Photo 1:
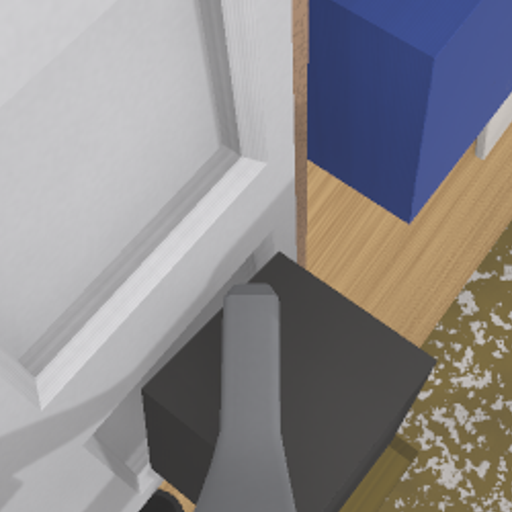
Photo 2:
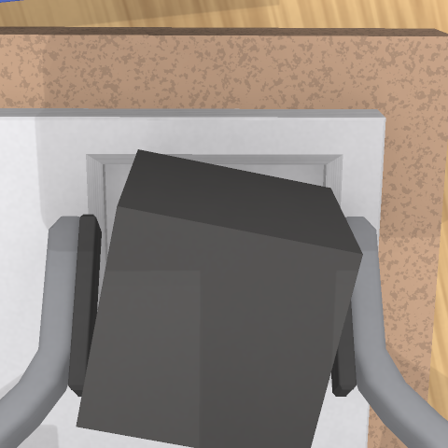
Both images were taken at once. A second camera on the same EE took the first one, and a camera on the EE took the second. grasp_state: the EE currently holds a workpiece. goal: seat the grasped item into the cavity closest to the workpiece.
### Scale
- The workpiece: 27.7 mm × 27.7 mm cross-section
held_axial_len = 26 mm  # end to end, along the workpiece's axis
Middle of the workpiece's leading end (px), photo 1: [211, 364]
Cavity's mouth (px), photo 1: [200, 375]
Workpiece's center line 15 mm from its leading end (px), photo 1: [293, 426]
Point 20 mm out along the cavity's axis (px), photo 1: [310, 461]
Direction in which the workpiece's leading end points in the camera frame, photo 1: [-0.78, -0.56, 0.28]
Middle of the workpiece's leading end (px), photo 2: [215, 259]
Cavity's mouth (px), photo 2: [214, 274]
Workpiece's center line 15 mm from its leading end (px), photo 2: [215, 302]
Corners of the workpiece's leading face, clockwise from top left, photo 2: [138, 149], [330, 187], [286, 361], [104, 327]
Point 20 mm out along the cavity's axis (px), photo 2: [214, 336]
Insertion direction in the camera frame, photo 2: [-0.01, -0.26, 0.97]
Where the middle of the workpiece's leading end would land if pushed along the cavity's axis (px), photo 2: [215, 258]
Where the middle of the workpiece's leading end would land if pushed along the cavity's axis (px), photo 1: [210, 363]
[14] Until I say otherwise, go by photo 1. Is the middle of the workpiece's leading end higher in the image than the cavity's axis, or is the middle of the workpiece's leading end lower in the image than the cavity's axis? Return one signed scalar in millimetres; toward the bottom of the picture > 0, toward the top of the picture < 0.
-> -2
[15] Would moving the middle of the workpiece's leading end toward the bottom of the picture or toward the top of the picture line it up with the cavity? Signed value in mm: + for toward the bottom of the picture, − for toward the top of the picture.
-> 2
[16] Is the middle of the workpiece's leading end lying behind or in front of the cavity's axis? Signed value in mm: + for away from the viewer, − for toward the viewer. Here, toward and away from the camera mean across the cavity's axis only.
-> 1
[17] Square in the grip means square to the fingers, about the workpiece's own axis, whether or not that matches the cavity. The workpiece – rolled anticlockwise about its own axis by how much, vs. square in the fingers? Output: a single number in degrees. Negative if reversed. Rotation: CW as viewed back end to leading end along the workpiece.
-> -12
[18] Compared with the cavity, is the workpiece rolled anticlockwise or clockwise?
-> Clockwise
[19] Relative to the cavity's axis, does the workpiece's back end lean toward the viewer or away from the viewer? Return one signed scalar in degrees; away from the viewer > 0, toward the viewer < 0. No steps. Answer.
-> 0
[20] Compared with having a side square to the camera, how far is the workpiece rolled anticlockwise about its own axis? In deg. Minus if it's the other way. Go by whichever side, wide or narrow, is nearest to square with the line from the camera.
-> -22
